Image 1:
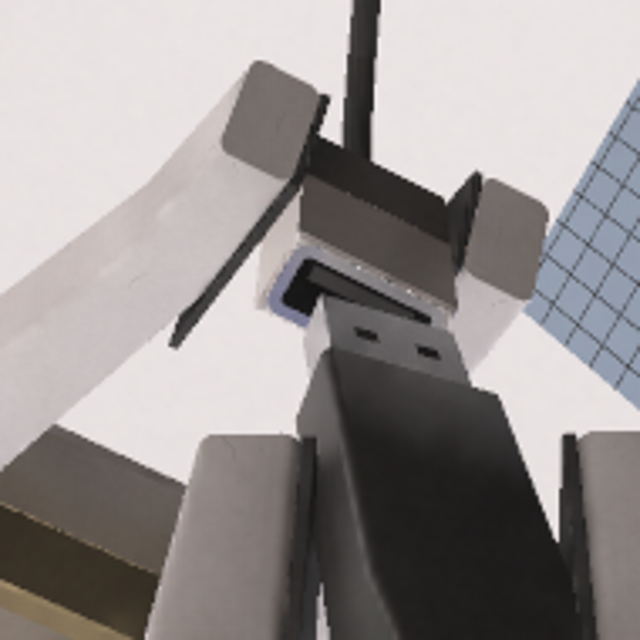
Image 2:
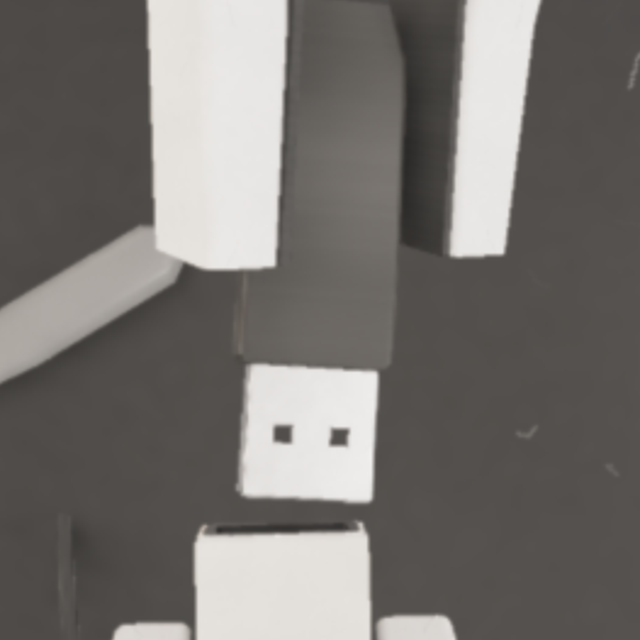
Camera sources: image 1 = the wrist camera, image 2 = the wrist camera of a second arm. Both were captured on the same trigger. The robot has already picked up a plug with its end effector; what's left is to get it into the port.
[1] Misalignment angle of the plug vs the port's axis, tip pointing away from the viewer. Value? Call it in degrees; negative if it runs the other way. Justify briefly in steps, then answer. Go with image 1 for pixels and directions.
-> If it were straight, the plug would be seen about 27° from end-on
It's seen about 27° from end-on
Its tail end leans 27 - 27 = 0°
=> 0

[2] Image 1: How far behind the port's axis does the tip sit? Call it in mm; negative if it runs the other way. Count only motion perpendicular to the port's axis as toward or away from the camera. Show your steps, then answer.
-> Image 1: tip at x=378, y=336, port at x=356, y=310
Image 2: tip at x=303, y=497, port at x=281, y=528
Let g be the gap along the axis, d the offset away from image 1's camera, and s the offset to the right in image 1
s ≈ 1.8 mm
In image 1 it looks 2.2 mm out along the axis: 0.45 g + 0.89 d - 0.01 s = 2.2
In image 2 it looks 2.7 mm out along the axis: 0.99 g - 0.14 d + 0.08 s = 2.7
Solving: g = 2.7 mm, d = 1.1 mm
=> +1.1

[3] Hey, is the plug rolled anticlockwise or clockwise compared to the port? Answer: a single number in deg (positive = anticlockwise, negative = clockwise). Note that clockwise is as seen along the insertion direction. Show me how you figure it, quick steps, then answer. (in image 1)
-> Across its tip, its midline runs from x=310, y=317 to x=445, y=355
Matched to the port, that would run from x=314, y=308 to x=441, y=364
So it's rolled about 8° anticlockwise
=> +8

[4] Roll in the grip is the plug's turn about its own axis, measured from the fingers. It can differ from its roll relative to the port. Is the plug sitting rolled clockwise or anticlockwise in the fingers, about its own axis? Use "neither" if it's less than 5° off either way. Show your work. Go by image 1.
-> Across its tip, its midline runs from x=310, y=317 to x=445, y=355
Square in the fingers, that would run from x=306, y=342 to x=449, y=331
So it's rolled about 21° clockwise
=> clockwise

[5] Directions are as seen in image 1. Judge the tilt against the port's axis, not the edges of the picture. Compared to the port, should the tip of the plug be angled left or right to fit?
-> Right.

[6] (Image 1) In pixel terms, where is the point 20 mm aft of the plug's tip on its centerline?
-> x=412, y=462

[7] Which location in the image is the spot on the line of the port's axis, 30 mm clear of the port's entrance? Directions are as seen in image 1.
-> x=358, y=515

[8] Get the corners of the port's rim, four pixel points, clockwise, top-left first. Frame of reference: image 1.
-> x=305, y=254, x=434, y=318, x=406, y=364, x=278, y=302

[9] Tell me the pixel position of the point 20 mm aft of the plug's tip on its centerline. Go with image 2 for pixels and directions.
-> x=316, y=282

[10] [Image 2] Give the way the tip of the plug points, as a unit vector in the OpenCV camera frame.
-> [-0.06, 0.98, -0.20]

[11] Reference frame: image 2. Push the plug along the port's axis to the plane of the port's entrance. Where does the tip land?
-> x=304, y=528

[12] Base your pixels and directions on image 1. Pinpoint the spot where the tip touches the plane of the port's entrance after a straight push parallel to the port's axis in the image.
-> x=377, y=321
